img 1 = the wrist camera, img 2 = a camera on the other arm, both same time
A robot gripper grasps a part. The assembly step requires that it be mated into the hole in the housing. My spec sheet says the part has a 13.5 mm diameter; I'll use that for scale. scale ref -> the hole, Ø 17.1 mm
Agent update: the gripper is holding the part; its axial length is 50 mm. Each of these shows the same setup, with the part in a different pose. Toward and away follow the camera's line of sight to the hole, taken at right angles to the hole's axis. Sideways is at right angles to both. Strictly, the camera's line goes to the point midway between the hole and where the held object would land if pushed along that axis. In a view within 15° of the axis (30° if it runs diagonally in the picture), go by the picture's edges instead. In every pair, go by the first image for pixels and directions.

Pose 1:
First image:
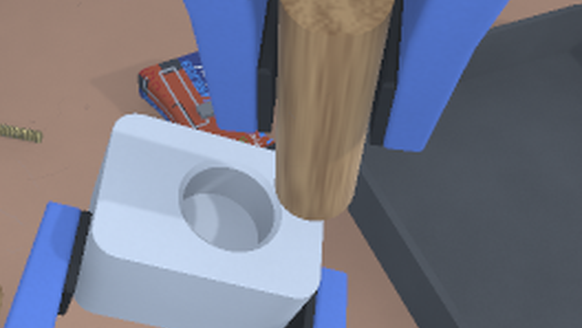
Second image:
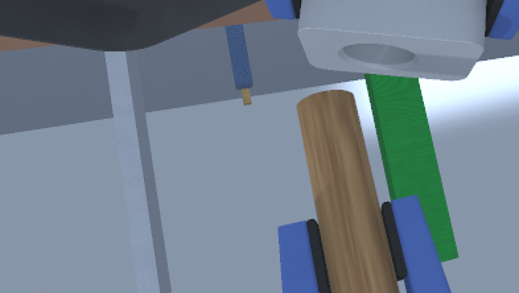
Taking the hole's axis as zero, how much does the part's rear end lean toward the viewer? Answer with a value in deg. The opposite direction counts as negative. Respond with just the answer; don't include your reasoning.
+14.8
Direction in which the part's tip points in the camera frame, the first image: [-0.03, 0.39, 0.92]

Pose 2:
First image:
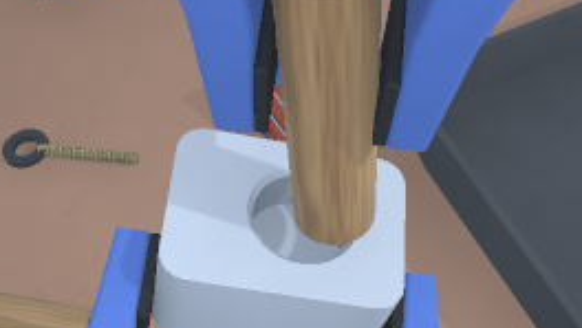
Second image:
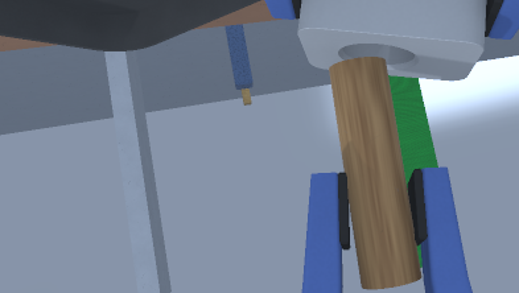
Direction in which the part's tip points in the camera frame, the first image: [0.06, 0.56, 0.83]

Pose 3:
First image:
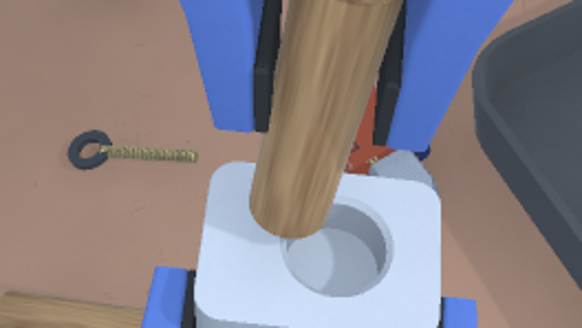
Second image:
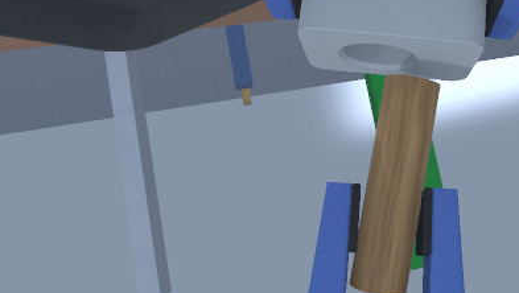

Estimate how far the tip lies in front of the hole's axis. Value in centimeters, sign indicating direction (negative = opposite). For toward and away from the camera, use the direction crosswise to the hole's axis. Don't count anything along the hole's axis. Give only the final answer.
-0.38

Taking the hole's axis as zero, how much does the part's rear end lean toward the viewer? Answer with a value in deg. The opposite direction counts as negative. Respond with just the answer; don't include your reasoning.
-7.1
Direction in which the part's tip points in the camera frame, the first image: [-0.16, 0.52, 0.84]

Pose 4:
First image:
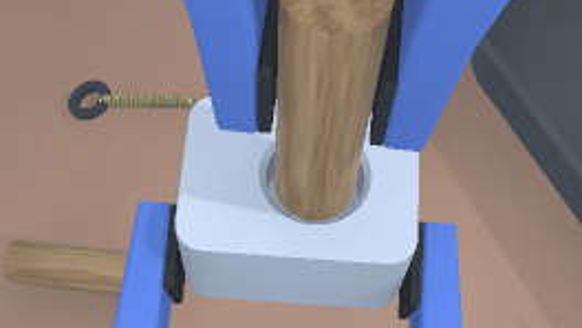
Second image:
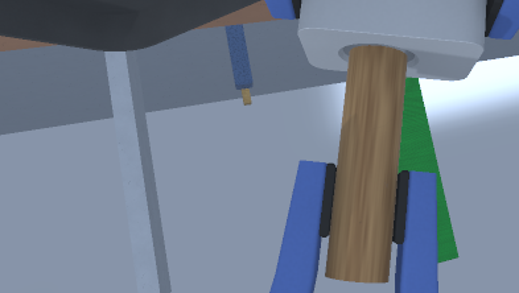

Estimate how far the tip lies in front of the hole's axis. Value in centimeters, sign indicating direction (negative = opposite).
+0.22

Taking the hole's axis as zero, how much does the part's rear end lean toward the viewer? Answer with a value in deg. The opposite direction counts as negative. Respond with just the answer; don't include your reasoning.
0.0
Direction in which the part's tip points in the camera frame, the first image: [-0.03, 0.39, 0.92]

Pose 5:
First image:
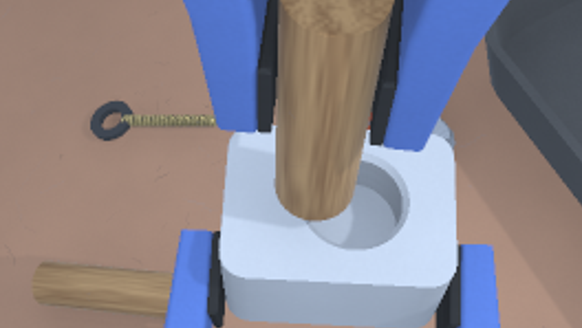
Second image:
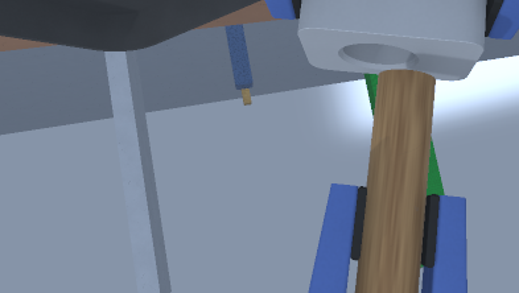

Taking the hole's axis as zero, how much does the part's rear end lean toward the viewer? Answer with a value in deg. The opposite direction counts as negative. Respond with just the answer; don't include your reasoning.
+0.2
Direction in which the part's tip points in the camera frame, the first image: [-0.03, 0.39, 0.92]
